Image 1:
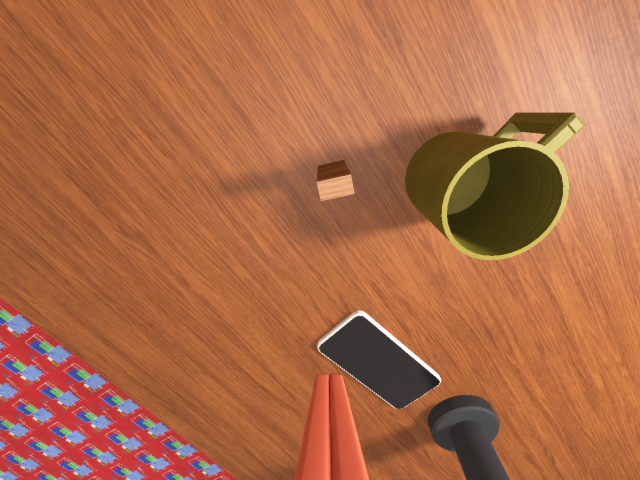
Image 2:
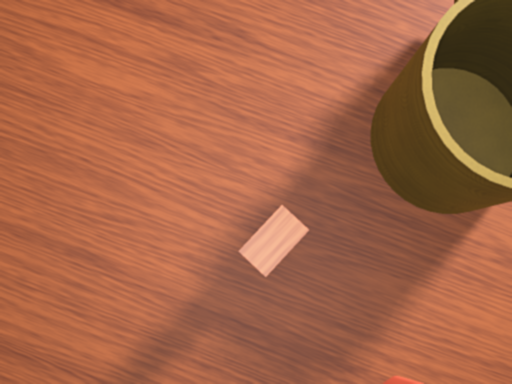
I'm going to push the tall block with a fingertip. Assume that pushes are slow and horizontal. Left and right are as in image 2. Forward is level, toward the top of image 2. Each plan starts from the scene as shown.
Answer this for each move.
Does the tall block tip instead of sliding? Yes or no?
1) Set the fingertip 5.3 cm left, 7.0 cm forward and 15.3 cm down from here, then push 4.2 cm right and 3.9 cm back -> Yes
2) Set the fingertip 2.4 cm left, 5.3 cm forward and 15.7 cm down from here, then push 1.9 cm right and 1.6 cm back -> Yes
